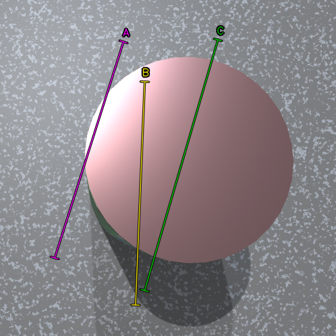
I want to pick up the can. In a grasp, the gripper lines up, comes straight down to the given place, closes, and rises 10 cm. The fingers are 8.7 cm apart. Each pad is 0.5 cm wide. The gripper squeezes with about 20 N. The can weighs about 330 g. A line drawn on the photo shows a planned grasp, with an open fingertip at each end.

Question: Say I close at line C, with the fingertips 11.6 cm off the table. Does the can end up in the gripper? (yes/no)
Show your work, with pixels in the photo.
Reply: Open fingertips: [144, 290] and [217, 39]
Way in: clear.
The fingers overlap it by 0.6 cm from their tips.
Width at the pads: 6.5 cm
Once gripped, the pads press on it head-on.
Weight: about 330 g
Center of mass: [161, 178], 0.4 cm horizontally from the middle of where it's gripped
The pads can hold that.
Answer: yes
